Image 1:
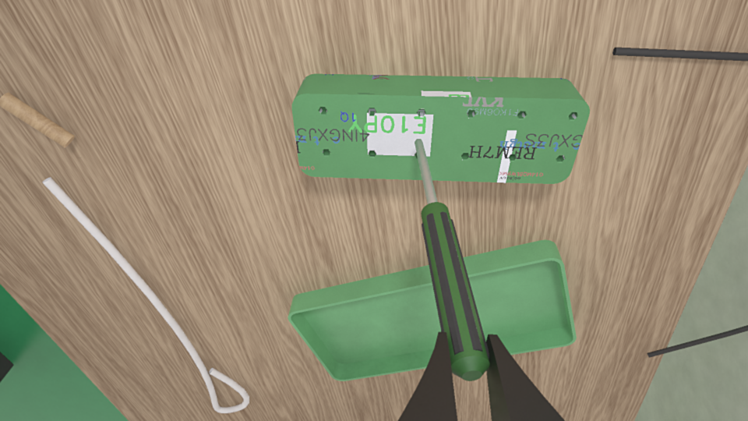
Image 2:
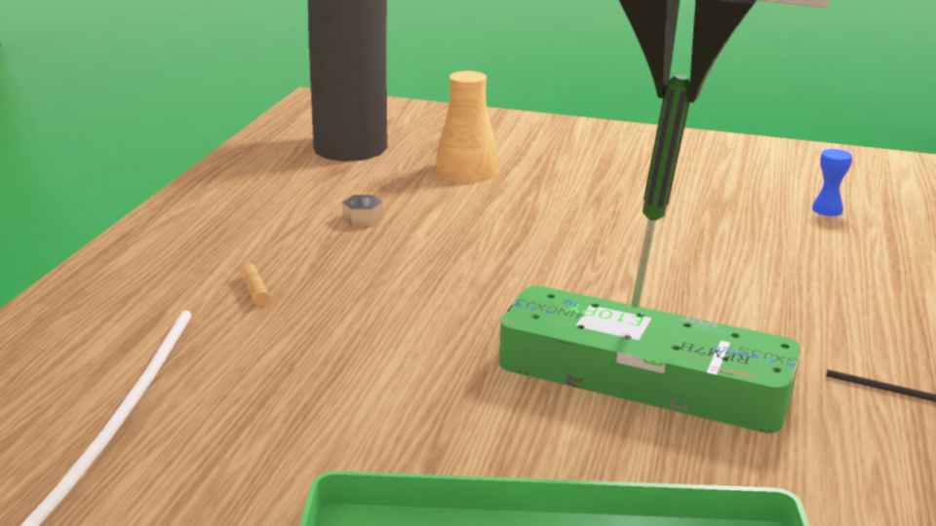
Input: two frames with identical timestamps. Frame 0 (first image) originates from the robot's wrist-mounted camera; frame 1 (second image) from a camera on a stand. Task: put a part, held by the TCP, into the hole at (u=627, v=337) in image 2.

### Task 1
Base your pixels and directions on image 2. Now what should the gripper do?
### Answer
Swing the part's rear end 5° left and 3° farther from the camera, pivoting on its leading end. Shift the part 2.5 mm left and 15.0 mm closer to the camera. Then slide it straight in.
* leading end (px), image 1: (418, 141)
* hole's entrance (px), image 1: (418, 155)
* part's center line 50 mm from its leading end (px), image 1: (431, 199)
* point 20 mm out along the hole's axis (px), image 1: (419, 174)
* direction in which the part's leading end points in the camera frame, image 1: [-0.04, -0.64, 0.77]
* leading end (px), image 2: (634, 306)
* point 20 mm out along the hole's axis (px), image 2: (630, 305)
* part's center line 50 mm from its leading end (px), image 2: (650, 228)
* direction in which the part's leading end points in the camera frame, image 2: [-0.09, 0.85, 0.51]
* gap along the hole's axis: 11.4 mm
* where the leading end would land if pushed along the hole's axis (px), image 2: (633, 323)
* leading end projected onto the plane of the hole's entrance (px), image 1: (418, 131)

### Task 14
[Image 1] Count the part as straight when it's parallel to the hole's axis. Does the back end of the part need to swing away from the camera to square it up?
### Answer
No

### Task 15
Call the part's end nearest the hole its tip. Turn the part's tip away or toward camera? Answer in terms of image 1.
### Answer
away
